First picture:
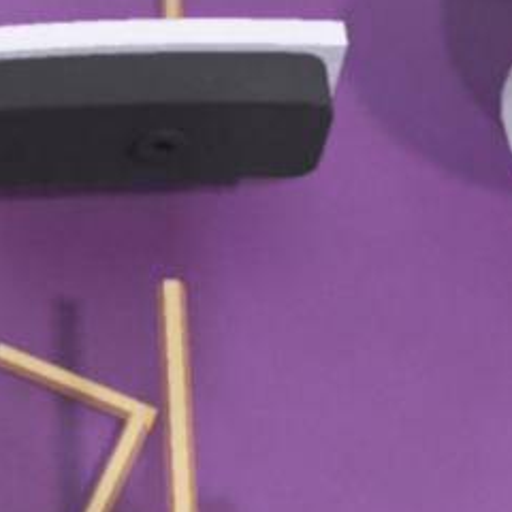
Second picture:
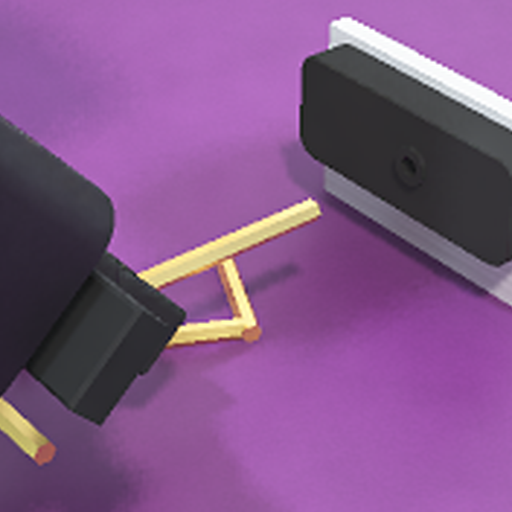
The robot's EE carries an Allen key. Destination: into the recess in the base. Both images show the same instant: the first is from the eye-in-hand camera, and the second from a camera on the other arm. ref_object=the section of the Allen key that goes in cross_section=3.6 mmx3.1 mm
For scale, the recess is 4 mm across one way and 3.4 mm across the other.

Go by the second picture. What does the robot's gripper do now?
It's lined up and straight, so push it straight in.
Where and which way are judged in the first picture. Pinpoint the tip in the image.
(170, 284)
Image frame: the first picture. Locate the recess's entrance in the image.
(162, 148)
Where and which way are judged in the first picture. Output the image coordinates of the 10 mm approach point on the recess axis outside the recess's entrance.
(166, 209)
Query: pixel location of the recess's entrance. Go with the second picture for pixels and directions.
(408, 167)
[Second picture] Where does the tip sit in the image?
(314, 209)
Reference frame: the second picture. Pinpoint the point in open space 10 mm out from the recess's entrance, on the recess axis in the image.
(365, 186)
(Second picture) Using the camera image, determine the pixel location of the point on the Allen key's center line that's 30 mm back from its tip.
(166, 274)
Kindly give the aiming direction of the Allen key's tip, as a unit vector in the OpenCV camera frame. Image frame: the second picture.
[0.76, -0.40, 0.50]
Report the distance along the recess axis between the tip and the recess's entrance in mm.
21 mm
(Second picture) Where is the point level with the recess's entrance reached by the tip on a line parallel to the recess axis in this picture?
(408, 167)
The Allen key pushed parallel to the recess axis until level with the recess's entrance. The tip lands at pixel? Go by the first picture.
(162, 148)
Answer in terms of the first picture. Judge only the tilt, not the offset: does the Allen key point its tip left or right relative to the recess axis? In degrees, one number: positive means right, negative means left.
0
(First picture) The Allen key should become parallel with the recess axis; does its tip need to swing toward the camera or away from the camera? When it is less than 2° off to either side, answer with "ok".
ok
